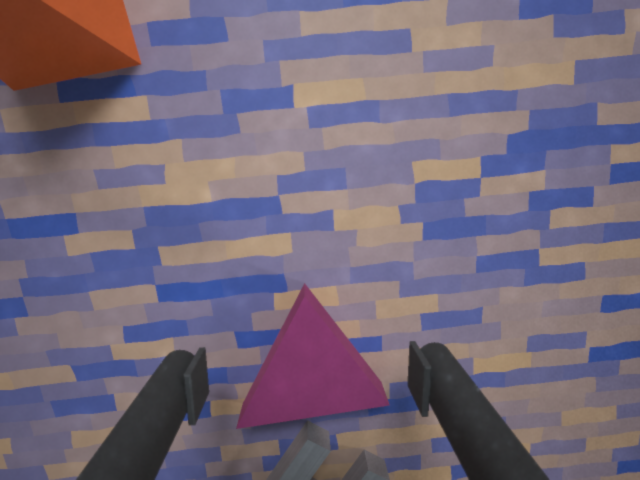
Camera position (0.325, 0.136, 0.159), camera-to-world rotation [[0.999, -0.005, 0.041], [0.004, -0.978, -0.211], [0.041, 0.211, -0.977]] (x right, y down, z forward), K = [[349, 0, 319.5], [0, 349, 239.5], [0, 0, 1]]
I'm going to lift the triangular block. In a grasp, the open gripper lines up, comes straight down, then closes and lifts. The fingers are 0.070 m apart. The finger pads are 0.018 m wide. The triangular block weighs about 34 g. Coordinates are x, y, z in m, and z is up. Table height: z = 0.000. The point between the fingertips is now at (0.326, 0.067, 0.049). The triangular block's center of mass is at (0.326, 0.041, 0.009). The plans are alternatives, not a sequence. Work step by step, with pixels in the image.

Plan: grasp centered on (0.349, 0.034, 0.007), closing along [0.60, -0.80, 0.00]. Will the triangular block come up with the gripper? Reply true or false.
Open fingertips: (313, 324) and (395, 425)
Their height above the table: 0.007 m
Way in: a finger hits the triangular block at (293, 316).
Answer: false

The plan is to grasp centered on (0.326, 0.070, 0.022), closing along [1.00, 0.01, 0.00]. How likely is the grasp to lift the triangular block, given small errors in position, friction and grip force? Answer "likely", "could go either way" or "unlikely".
Open fingertips: (224, 326) and (390, 322)
Their height above the table: 0.022 m
Way in: clear.
Between the pads: nothing. They close 0.004 m short of it.
Answer: unlikely

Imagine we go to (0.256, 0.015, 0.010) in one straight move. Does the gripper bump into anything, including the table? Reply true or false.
Path of the gripper's tip: (309, 366) to (164, 420)
Height above the table: 0.049 m to 0.010 m
After 0.076 m, a finger hits the triangular block at (290, 414).
Answer: true
